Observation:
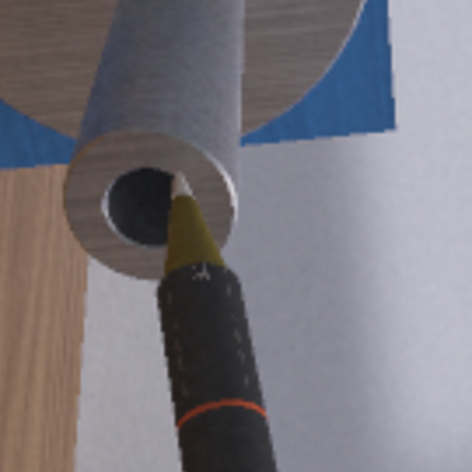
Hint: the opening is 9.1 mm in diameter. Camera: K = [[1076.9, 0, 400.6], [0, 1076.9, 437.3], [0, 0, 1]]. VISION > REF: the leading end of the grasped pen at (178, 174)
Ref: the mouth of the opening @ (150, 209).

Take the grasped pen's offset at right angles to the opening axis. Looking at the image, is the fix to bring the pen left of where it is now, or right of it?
The fix is to bring it left.
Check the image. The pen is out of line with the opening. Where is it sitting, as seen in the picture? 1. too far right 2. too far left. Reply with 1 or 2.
1
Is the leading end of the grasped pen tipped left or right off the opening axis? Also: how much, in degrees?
left, 13°
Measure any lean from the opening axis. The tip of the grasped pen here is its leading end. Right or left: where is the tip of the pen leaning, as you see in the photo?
left
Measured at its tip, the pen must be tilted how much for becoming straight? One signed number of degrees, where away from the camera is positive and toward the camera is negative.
+18°
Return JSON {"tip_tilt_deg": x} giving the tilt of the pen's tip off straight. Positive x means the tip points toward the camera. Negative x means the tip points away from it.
{"tip_tilt_deg": 18}
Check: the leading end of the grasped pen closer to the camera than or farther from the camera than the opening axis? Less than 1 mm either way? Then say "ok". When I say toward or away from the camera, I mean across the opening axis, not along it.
closer
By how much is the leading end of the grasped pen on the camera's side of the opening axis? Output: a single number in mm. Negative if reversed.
5.9
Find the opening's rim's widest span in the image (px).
90 px
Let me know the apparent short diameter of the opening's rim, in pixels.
76 px
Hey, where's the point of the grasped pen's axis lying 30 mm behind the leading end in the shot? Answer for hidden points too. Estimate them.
(222, 427)
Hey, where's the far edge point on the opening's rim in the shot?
(145, 246)
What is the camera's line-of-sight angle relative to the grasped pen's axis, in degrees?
46°
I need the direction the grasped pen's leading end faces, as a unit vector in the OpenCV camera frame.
[-0.23, -0.85, 0.47]
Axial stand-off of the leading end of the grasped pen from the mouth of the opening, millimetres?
2.7 mm
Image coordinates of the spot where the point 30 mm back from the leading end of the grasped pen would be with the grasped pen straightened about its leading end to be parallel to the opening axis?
(157, 346)
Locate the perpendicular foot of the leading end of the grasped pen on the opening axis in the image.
(148, 221)
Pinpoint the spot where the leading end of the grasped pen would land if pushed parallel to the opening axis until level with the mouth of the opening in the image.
(180, 162)
